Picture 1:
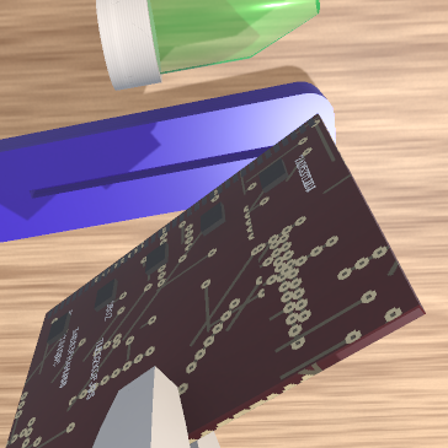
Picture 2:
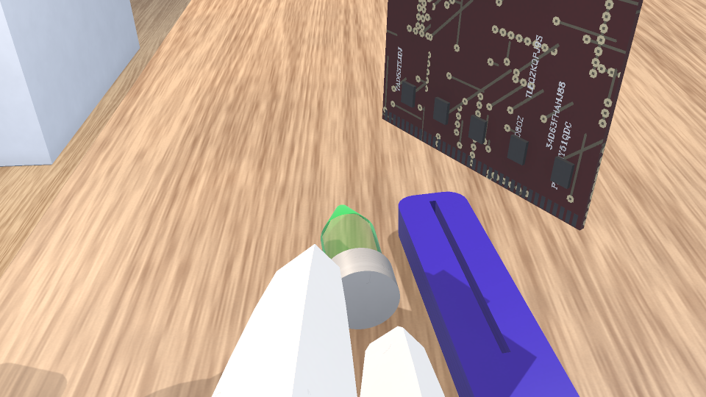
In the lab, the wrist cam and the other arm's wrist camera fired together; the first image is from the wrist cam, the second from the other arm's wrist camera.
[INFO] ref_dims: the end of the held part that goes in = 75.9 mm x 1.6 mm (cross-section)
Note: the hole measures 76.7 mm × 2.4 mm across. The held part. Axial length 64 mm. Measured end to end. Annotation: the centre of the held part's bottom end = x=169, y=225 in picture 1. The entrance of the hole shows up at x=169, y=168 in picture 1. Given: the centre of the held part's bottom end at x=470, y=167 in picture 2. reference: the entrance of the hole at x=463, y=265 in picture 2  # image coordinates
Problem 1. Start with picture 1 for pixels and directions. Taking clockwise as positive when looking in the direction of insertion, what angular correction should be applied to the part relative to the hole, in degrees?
29.2°

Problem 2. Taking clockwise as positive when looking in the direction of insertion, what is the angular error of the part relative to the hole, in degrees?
-29.2°

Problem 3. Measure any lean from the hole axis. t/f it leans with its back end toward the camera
false

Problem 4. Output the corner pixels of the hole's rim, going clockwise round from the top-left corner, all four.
x=32, y=189, x=311, y=138, x=312, y=147, x=34, y=198

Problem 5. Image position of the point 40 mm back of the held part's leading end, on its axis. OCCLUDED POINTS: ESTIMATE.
x=165, y=340

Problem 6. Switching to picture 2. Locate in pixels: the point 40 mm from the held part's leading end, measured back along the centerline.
x=488, y=31

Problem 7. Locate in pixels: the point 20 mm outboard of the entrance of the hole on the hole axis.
x=467, y=212

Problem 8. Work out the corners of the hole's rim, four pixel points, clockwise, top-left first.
x=429, y=202, x=436, y=201, x=509, y=349, x=500, y=350

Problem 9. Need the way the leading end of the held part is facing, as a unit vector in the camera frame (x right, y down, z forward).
[-0.02, 0.83, 0.55]

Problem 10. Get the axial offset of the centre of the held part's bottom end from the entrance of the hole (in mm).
35.4 mm

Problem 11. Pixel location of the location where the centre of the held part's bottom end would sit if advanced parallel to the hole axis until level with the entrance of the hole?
x=463, y=265

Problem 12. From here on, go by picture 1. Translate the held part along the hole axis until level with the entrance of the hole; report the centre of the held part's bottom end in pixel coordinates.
x=169, y=168

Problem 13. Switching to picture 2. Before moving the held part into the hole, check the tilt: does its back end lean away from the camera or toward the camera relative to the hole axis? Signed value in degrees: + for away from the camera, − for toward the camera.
-0.6

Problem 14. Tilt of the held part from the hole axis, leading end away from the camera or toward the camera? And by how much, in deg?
away, 0.6°
